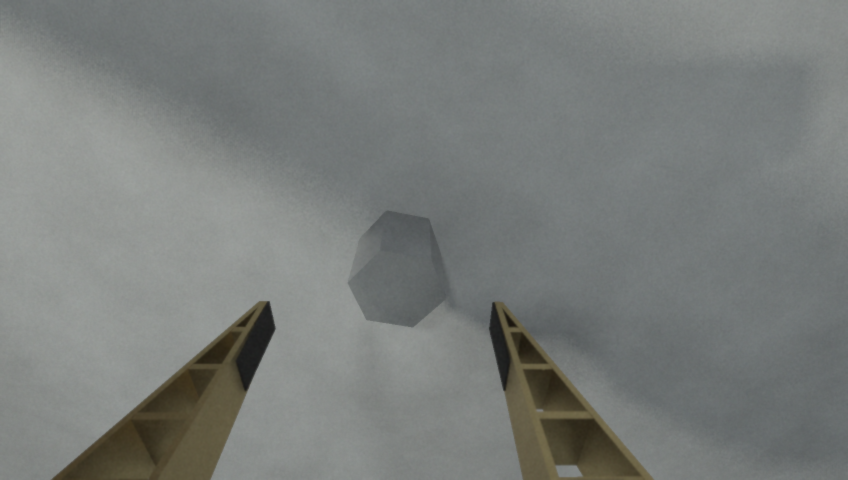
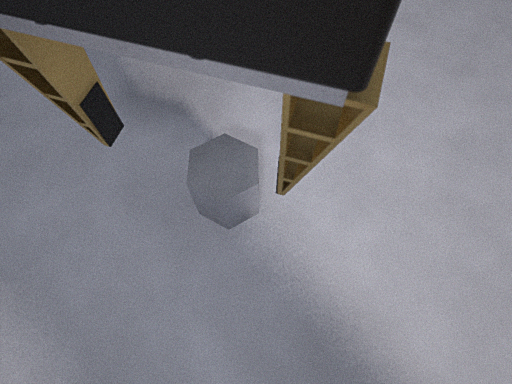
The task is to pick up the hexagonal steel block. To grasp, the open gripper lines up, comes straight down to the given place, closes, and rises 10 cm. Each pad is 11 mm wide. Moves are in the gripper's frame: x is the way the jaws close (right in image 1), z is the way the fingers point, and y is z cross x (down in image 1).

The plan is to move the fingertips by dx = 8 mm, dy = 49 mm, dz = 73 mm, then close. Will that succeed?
No

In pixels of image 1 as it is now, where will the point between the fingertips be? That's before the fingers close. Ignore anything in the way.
[412, 296]

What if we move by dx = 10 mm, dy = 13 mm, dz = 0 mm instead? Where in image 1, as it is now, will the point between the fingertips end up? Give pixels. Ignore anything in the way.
[417, 346]

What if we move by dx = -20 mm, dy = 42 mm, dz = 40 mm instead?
[347, 330]

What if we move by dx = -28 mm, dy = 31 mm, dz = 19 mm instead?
[315, 347]

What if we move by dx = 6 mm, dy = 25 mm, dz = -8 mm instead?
[401, 392]
